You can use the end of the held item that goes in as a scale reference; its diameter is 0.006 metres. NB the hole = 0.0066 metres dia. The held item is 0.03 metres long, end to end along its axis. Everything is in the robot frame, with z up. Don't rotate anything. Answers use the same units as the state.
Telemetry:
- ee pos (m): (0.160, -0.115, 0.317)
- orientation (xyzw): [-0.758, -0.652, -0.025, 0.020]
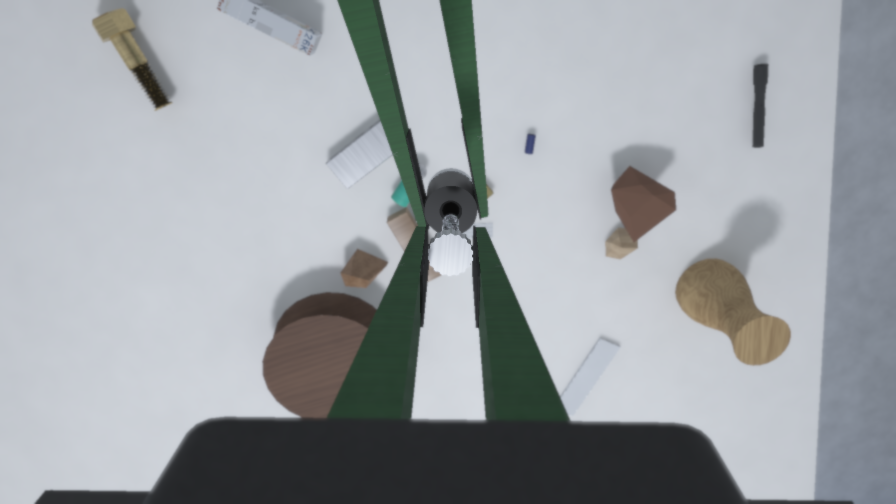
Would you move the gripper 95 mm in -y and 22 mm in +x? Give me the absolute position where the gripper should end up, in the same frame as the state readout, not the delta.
(0.182, -0.210, 0.317)
